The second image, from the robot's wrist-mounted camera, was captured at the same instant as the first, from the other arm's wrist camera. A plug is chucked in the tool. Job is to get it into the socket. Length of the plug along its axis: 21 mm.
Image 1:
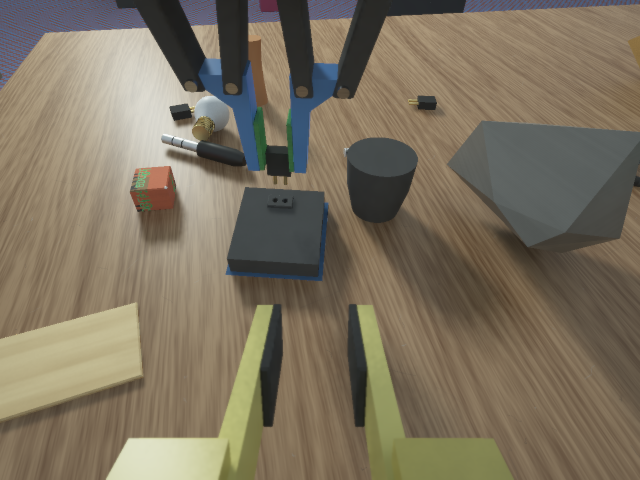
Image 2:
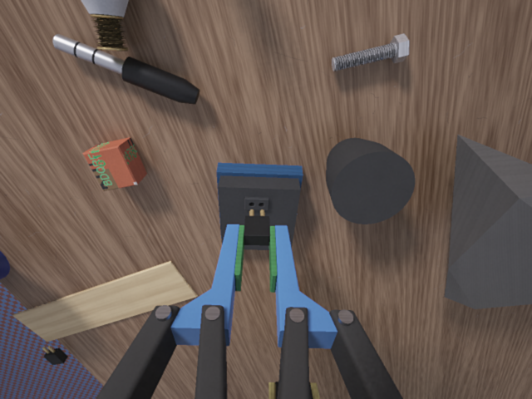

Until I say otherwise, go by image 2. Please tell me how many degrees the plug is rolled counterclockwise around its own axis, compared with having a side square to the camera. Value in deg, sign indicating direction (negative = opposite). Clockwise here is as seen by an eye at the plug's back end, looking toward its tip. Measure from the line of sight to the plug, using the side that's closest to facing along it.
-1
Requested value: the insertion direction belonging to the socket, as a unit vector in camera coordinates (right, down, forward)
[0.01, -0.60, 0.80]
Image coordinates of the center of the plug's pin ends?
[257, 211]
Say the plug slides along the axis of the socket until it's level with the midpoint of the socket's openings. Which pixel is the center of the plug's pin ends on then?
[257, 200]
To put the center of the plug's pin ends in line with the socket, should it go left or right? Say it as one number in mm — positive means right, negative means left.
-0.4
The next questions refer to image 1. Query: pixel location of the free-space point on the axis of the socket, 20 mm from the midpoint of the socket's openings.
[277, 171]
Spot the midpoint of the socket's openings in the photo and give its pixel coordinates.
[280, 200]
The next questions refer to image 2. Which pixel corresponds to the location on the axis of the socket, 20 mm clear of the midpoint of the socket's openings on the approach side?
[255, 231]
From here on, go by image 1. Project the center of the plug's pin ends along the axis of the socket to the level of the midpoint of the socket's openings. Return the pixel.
[281, 195]
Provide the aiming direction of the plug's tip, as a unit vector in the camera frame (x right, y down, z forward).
[-0.03, 0.64, 0.77]
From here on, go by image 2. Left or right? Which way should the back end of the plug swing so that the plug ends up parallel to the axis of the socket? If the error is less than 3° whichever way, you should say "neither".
neither
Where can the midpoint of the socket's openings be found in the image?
[256, 204]
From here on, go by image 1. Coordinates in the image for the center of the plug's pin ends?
[280, 183]
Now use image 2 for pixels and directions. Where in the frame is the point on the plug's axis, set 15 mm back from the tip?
[257, 231]
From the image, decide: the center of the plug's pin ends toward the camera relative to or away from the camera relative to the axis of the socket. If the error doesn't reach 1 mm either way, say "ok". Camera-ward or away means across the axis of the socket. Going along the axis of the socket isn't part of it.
Toward
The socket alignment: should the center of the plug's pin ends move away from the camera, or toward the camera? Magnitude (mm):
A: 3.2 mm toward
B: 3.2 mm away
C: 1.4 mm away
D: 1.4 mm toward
B
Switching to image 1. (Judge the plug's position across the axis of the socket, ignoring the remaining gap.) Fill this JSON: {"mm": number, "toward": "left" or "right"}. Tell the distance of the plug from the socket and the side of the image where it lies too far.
{"mm": 1.0, "toward": "right"}
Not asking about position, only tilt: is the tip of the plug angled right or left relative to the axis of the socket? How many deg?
1° left
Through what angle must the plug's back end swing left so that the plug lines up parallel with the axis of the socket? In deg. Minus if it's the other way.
1
